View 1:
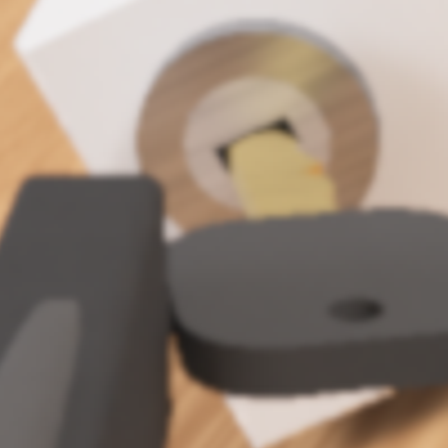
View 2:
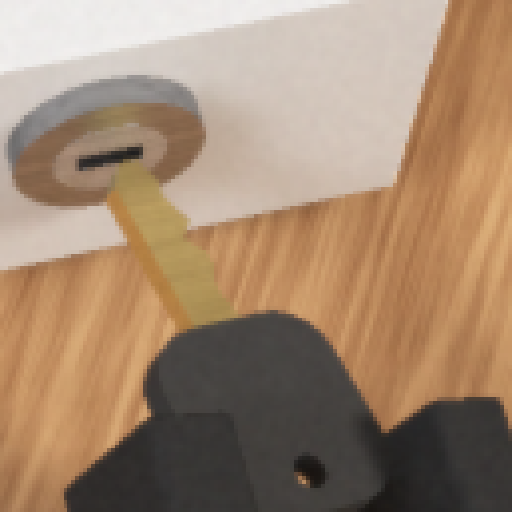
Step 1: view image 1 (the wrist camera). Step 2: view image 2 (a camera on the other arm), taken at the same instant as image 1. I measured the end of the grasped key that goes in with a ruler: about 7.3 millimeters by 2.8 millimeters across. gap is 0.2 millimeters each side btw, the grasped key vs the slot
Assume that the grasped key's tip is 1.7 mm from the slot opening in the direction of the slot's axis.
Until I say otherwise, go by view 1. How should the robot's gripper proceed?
Swing the grasped key's rear end 11° left and 7° farther from the camera, pivoting on its leading end. Twist it 27° counterclockwise, as seen from its rear end. Shift the grasped key 0.9 mm left and 0.7 mm farther from the camera. Then push it straight in.
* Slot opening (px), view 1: (257, 145)
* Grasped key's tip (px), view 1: (266, 147)
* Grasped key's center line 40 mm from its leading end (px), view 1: (352, 328)
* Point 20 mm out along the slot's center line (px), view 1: (240, 246)
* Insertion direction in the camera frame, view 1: [0.01, -0.29, 0.96]
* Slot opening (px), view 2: (109, 157)
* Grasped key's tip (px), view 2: (123, 168)
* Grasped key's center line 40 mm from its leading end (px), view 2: (295, 469)
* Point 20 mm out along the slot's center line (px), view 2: (153, 315)
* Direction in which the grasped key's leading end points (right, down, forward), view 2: [-0.46, -0.83, 0.31]
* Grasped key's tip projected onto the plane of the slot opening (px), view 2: (119, 155)
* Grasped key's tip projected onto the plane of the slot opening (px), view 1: (268, 139)
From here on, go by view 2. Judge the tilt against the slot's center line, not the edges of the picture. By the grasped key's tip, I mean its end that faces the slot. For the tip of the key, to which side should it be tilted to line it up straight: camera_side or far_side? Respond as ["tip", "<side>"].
["tip", "far_side"]
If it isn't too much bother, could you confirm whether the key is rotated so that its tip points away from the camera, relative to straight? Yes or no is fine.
No
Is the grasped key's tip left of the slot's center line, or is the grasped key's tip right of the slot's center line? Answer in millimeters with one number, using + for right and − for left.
+1.2
